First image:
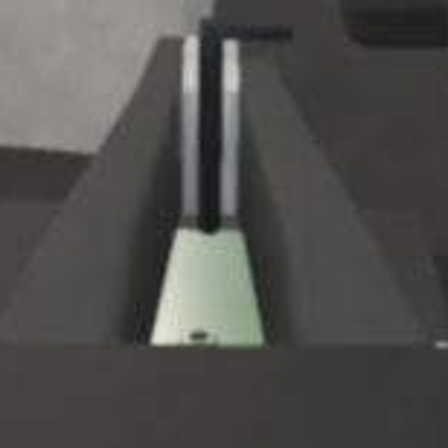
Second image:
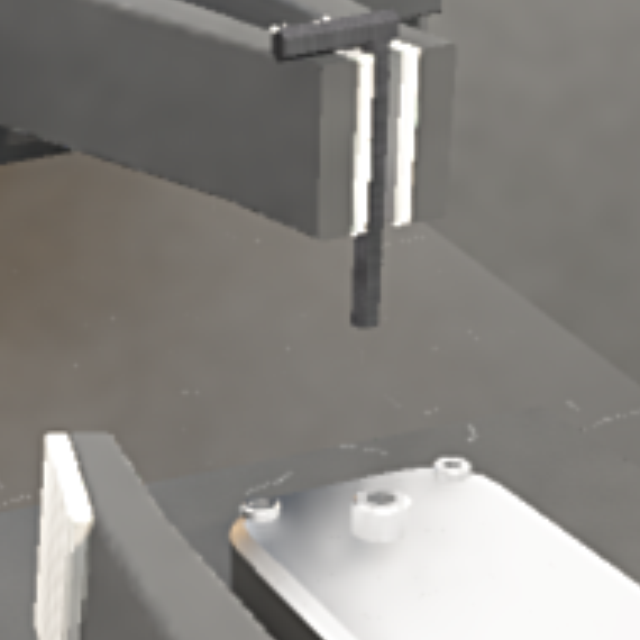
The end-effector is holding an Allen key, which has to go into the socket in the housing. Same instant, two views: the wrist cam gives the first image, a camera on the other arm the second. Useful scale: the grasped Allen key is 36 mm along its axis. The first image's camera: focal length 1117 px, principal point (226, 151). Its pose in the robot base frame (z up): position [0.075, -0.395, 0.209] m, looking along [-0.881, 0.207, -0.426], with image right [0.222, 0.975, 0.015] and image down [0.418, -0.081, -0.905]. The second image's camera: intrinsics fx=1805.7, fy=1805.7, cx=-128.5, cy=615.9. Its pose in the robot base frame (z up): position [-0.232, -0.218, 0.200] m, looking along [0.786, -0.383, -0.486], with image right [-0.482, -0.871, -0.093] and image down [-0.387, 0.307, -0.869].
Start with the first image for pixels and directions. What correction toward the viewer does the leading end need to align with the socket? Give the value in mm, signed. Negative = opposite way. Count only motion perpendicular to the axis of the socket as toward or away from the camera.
-3
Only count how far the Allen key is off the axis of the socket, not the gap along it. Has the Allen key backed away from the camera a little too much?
No
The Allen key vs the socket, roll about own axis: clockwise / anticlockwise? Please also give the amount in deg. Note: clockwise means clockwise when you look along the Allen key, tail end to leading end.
Unclear from this view: probably between 23 degrees clockwise and 17 degrees anticlockwise. I'd look again from closer, or from another side.
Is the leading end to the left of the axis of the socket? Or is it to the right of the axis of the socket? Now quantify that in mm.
right, 2 mm
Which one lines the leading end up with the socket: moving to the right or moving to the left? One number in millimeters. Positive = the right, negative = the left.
-2
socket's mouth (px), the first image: (198, 336)
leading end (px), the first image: (209, 231)
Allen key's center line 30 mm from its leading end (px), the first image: (210, 55)
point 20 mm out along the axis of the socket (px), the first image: (199, 234)
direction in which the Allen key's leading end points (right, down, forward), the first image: [-0.01, 0.90, 0.43]
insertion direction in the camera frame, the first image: [-0.01, 0.90, 0.43]
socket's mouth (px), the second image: (381, 498)
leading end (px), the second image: (364, 324)
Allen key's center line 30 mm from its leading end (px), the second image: (375, 67)
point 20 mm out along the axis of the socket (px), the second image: (388, 345)
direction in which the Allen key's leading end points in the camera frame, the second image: [0.09, 0.87, 0.49]
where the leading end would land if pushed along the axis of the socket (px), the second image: (357, 492)
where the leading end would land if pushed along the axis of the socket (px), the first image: (208, 345)
